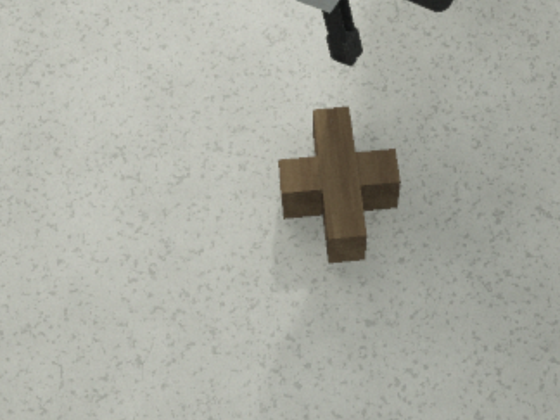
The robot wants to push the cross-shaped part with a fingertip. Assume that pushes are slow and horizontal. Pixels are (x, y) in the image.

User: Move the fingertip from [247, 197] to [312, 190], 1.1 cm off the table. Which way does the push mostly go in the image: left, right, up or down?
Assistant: right

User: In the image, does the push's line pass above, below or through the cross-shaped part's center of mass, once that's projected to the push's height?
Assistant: Through it

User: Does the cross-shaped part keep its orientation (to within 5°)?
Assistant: Yes
